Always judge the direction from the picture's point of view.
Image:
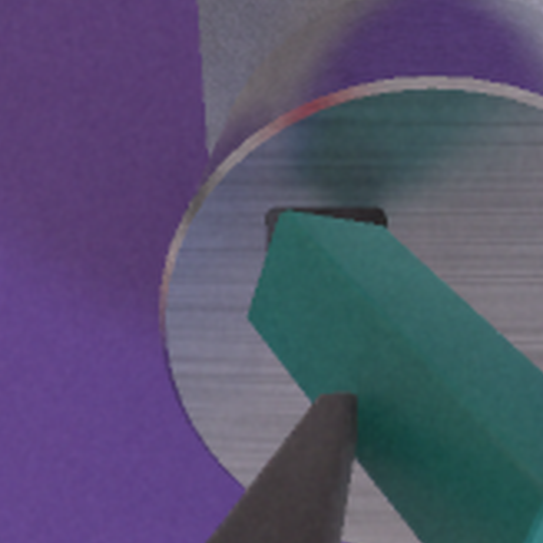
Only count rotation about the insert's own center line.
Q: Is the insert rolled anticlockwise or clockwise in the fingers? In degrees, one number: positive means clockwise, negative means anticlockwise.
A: +22
